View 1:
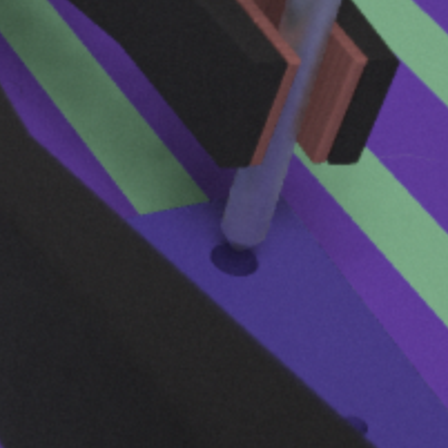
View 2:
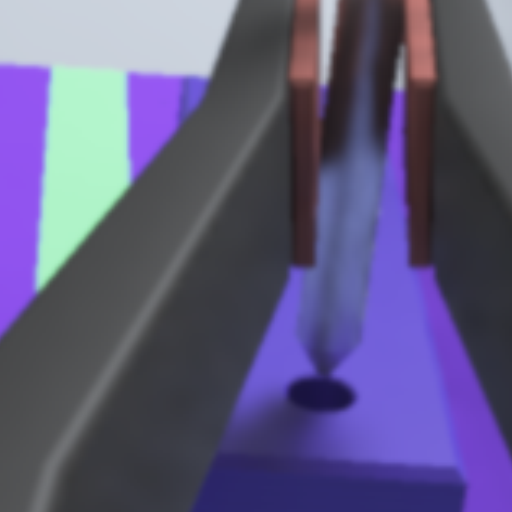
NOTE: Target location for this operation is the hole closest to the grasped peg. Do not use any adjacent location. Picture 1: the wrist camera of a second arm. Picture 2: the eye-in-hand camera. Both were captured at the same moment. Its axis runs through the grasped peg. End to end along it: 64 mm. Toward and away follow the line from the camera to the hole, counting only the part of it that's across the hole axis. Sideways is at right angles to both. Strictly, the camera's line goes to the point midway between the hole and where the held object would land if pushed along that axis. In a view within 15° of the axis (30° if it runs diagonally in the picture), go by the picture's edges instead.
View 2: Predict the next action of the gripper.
It's lined up and straight, so push it straight in.
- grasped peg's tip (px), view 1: (237, 247)
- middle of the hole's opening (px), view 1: (234, 258)
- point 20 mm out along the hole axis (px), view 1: (267, 147)
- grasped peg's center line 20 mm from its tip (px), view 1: (272, 136)
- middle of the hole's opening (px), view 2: (320, 392)
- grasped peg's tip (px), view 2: (323, 371)
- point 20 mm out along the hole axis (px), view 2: (347, 189)
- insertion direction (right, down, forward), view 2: [-0.12, 0.94, 0.32]
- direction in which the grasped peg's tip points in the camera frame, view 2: [-0.12, 0.94, 0.31]
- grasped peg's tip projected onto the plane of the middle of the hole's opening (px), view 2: (321, 392)
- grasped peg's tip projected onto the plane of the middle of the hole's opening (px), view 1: (234, 258)
